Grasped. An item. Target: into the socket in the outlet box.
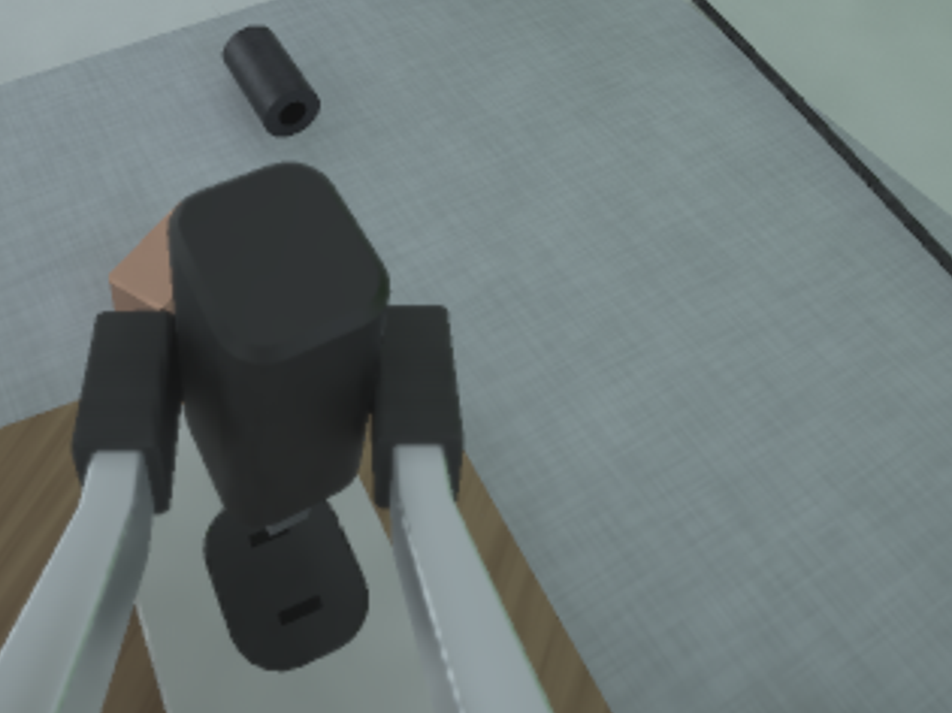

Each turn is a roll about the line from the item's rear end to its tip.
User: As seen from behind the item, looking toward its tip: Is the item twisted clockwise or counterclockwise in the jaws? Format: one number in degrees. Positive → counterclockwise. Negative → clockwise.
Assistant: 26
